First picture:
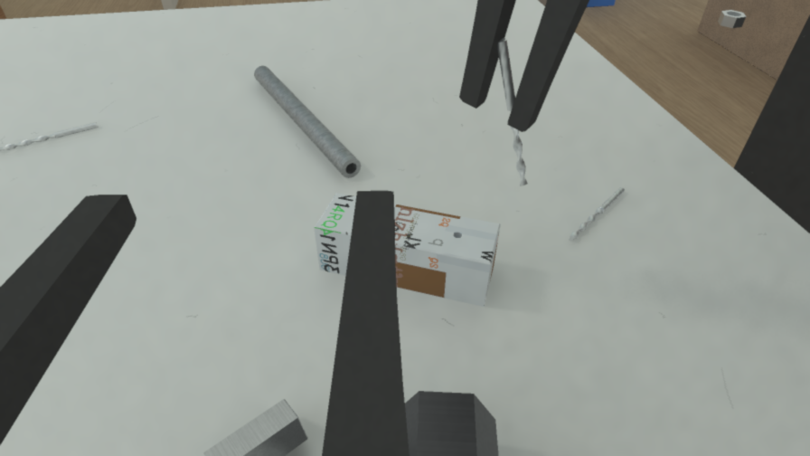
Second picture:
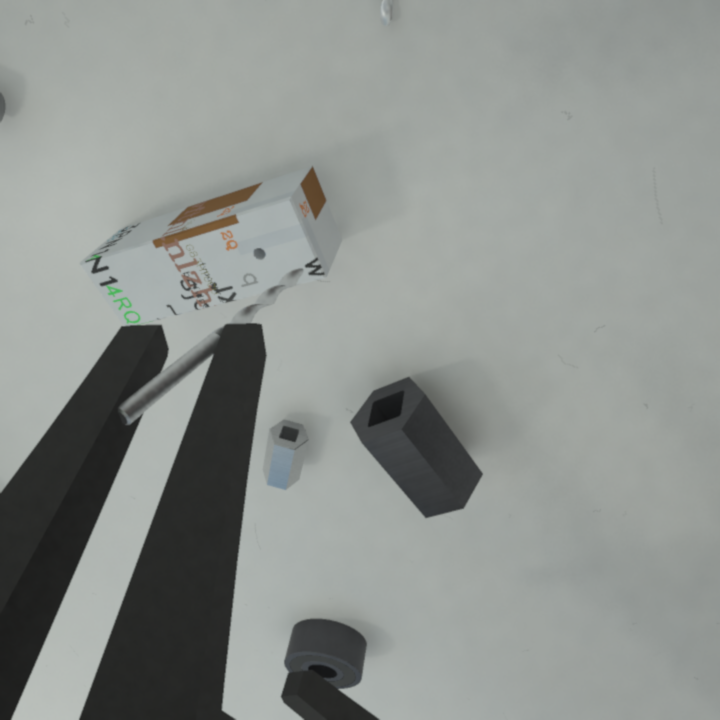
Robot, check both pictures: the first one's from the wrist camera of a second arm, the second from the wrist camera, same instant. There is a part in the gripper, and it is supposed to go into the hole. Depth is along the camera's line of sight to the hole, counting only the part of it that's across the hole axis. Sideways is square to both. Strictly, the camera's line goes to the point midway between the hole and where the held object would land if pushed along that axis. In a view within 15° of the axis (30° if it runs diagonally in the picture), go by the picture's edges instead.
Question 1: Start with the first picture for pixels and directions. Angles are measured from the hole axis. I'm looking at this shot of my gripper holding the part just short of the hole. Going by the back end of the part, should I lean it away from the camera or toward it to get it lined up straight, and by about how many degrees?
Toward the camera, 8°
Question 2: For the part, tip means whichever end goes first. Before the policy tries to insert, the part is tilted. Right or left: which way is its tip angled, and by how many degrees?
Right, 16 degrees
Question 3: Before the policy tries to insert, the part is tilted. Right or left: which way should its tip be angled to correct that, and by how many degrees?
Left, 16 degrees
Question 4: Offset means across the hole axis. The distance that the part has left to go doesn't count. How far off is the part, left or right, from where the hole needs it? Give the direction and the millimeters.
20 mm right
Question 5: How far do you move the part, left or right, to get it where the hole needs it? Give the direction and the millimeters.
20 mm left
